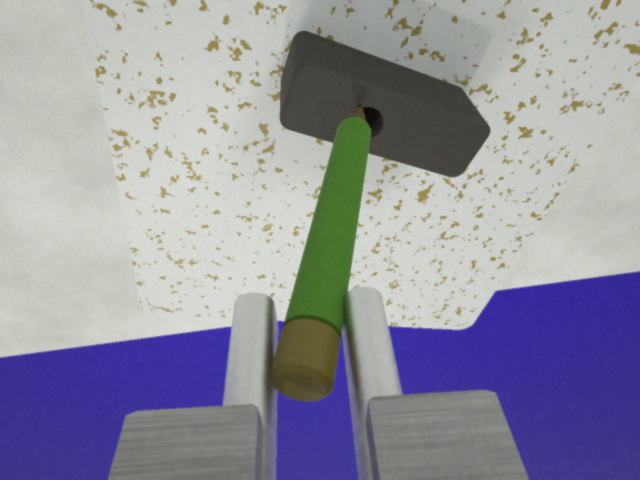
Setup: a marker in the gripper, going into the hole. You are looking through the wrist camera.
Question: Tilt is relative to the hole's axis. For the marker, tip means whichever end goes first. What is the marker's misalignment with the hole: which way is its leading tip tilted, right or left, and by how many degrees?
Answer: Right, 11.5 degrees
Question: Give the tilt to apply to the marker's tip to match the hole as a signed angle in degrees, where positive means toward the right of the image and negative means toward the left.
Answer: -11.5°
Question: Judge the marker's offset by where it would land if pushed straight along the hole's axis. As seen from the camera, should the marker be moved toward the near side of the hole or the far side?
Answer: far
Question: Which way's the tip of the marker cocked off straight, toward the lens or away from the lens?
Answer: Away
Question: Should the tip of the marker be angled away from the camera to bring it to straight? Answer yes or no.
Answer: no
